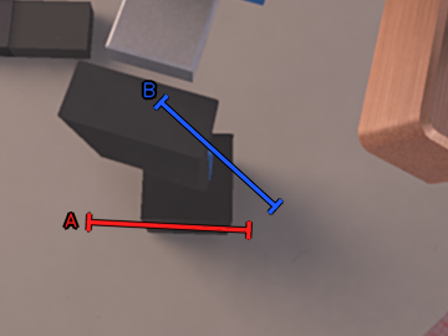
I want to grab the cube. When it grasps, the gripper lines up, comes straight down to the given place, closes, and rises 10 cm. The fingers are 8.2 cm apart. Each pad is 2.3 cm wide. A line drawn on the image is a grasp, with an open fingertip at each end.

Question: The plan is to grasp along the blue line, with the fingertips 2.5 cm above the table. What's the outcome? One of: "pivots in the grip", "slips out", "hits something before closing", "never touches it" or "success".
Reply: slips out
